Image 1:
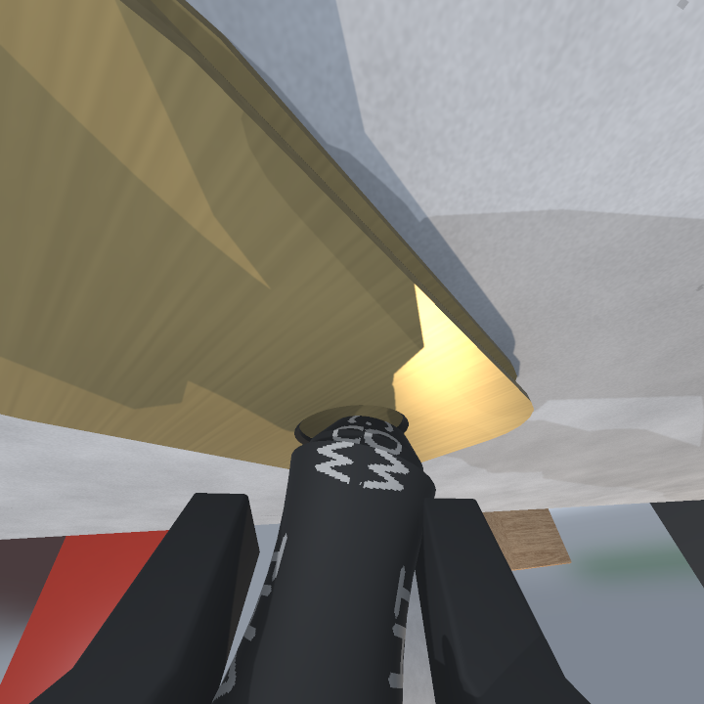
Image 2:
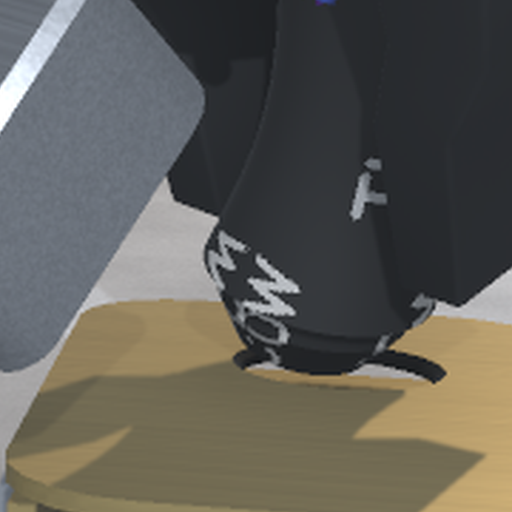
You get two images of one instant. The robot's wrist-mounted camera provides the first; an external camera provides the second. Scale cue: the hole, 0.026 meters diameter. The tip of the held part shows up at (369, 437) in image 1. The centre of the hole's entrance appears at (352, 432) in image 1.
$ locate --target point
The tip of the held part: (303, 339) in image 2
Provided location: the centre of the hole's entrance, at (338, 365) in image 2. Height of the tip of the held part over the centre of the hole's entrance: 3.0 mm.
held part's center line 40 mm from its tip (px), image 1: (313, 694)
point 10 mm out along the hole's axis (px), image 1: (355, 474)
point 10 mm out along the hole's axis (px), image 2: (345, 289)
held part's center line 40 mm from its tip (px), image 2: (377, 53)
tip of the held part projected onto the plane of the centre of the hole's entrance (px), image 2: (301, 362)
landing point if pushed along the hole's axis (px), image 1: (368, 425)
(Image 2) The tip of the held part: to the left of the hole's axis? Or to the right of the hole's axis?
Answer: left
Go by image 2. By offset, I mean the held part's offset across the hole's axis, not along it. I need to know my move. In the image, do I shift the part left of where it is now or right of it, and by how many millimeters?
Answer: Right of it, 5 mm
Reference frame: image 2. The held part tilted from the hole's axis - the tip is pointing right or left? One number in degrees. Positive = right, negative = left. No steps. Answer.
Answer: -9
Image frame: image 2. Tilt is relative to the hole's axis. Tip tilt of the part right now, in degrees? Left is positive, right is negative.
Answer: +9°
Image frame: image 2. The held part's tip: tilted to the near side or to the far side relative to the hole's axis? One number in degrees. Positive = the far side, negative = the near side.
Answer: 17
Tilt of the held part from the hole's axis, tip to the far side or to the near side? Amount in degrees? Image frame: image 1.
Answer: far side, 8°
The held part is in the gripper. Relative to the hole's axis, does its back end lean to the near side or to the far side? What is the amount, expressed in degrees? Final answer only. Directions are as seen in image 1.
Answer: near side, 8°
